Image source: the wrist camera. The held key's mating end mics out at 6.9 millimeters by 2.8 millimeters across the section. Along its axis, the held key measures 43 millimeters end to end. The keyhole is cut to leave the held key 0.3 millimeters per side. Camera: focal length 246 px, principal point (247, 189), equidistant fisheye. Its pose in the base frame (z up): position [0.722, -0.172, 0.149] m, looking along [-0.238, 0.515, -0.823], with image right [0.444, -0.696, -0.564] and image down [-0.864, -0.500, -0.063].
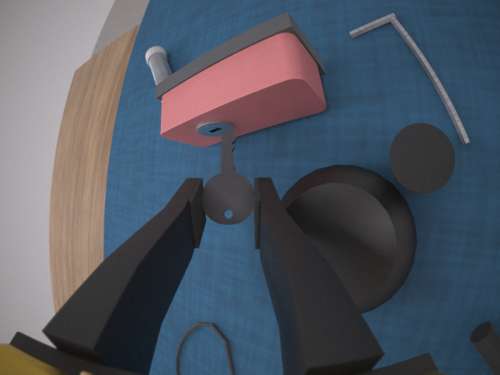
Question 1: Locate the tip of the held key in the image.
(229, 130)
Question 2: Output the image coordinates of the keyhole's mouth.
(215, 130)
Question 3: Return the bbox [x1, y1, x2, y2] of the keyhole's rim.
[208, 127, 222, 132]
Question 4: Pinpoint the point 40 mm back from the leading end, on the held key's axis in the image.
(228, 216)
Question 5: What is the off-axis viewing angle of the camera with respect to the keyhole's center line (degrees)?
68°
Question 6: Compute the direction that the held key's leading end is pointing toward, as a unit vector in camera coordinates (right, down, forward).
[0.00, -0.99, 0.13]
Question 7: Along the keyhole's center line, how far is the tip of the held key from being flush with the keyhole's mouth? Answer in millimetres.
7.5 mm
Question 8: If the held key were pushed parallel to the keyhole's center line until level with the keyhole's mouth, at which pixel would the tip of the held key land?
(228, 116)
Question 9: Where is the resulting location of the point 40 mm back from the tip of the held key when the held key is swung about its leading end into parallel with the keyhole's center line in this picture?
(235, 216)
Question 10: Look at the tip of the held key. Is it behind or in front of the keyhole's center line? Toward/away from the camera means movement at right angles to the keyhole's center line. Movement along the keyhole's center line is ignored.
In front
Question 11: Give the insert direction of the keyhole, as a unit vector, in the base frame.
[0.79, 0.62, 0.00]
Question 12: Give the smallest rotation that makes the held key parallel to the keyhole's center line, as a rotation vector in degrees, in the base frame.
[1, -2, 4]
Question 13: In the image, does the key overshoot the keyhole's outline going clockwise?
Yes.
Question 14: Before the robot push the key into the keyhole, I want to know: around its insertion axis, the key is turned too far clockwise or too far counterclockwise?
Too far clockwise
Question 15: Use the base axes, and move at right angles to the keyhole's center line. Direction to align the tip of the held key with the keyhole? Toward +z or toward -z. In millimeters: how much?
-z, 8.7 mm
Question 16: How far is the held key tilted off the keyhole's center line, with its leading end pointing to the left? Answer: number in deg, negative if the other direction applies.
-4
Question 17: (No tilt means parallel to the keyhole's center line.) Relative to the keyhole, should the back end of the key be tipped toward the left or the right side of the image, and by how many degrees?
Toward the right side, 4 degrees
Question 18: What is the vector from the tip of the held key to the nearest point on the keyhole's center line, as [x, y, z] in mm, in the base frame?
[-9.9, 12.6, -8.7]
